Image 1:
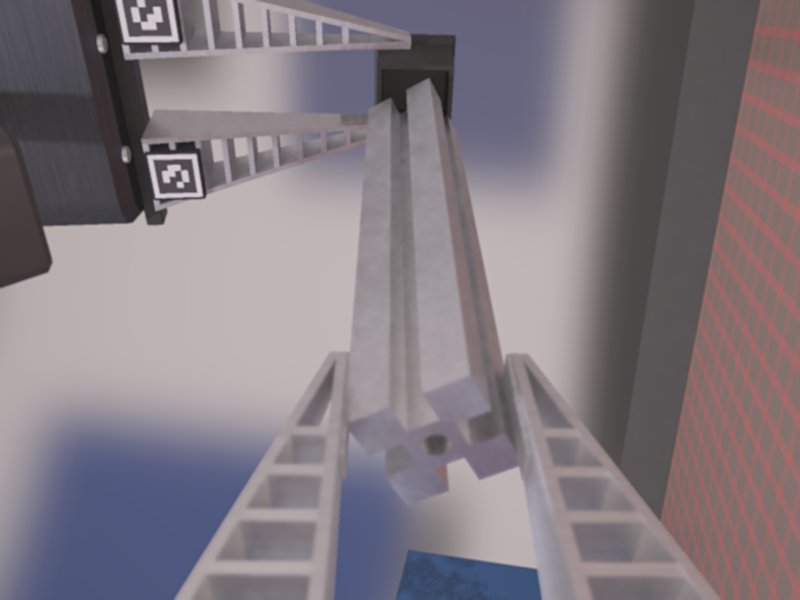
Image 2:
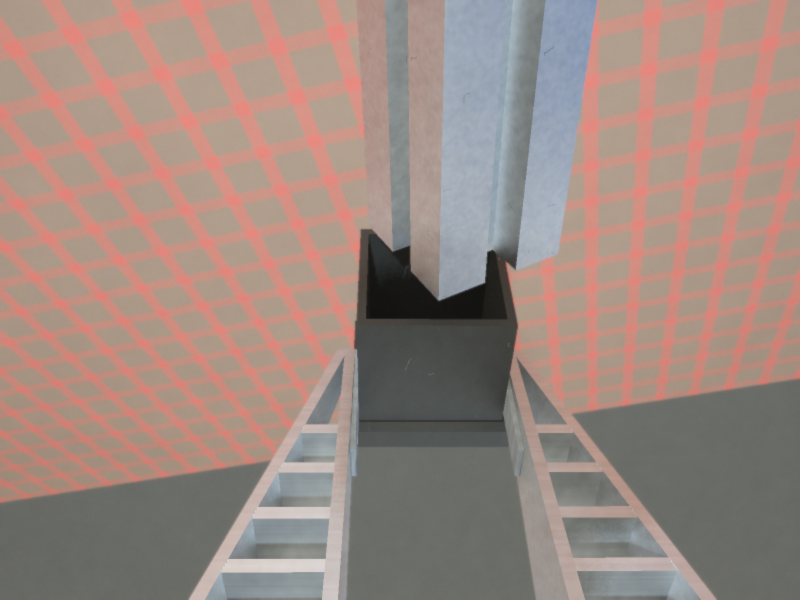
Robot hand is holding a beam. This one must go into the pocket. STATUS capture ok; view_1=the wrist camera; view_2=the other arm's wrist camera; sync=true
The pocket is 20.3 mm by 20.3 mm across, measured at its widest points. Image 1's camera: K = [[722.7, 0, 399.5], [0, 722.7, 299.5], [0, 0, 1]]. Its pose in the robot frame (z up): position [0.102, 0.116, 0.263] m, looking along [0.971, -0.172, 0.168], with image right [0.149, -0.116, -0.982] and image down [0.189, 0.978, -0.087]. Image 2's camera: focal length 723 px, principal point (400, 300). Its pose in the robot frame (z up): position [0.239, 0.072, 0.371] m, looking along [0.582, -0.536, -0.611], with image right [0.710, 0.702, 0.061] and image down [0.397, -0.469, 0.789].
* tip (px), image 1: (413, 122)
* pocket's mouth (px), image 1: (414, 102)
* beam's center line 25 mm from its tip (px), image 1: (416, 156)
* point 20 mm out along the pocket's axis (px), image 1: (415, 129)
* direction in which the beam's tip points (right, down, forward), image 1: [-0.01, -0.56, 0.83]
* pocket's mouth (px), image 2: (433, 273)
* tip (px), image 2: (460, 239)
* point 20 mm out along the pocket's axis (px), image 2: (440, 159)
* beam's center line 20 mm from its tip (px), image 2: (466, 113)
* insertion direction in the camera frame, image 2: [-0.02, 0.75, 0.66]
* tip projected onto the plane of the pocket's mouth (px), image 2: (457, 274)
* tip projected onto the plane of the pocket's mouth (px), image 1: (413, 114)
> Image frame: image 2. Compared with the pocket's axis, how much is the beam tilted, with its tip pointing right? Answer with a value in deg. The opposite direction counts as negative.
2
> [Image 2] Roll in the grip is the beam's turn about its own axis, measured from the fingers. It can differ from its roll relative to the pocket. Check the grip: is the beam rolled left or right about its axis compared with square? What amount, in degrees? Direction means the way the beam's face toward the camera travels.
right, 29 deg
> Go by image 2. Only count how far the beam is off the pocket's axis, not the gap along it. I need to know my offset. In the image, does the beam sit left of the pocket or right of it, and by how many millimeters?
Right of it, 3.7 mm
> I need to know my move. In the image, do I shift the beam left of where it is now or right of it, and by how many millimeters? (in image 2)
Left of it, 3.7 mm
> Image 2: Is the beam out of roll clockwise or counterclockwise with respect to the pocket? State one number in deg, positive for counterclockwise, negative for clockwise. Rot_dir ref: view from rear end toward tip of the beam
29
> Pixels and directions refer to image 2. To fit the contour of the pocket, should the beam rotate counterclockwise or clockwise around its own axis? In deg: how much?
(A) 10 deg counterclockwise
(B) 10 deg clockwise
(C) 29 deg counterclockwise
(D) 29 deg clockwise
D
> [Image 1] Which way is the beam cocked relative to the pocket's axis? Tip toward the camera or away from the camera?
away
